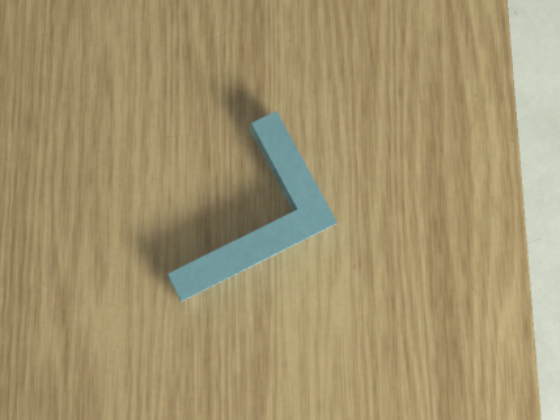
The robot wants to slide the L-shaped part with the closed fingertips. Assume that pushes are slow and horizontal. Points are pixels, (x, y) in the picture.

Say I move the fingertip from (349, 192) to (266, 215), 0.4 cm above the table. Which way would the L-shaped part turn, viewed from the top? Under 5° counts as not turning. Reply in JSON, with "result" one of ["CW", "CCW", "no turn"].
{"result": "no turn"}
